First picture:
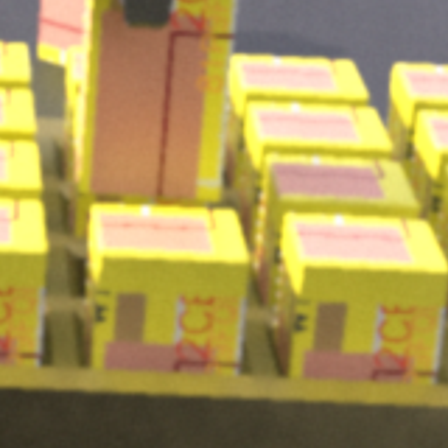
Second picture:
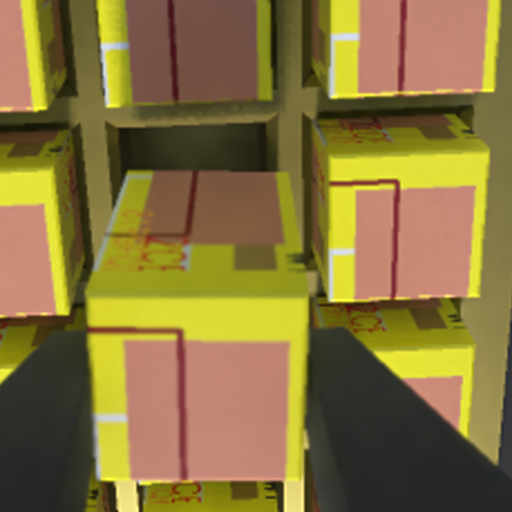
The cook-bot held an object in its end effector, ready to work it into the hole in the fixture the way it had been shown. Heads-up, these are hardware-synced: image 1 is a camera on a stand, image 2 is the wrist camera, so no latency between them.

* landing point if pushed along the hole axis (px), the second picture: [207, 208]
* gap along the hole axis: 18 mm
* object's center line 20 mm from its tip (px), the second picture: [204, 297]
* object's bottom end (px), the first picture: [146, 179]
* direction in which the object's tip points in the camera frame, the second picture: [0.00, -0.40, 0.92]
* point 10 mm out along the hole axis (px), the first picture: [152, 219]
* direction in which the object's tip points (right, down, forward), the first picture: [-0.06, 0.90, 0.43]
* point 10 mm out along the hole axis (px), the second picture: [195, 218]
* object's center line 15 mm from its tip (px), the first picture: [152, 93]
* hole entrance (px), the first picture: [147, 273]
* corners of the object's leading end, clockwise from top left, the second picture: [131, 173], [284, 174], [281, 313], [137, 313]
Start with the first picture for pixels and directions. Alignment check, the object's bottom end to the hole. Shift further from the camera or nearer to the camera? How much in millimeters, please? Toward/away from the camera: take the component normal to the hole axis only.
further, 2 mm
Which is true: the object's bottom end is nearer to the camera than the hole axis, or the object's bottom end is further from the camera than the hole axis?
nearer
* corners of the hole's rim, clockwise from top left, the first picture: [74, 246], [211, 253], [223, 301], [80, 294]
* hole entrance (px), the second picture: [195, 199]
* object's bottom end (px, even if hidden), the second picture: [208, 245]
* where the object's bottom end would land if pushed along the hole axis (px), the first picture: [138, 276]
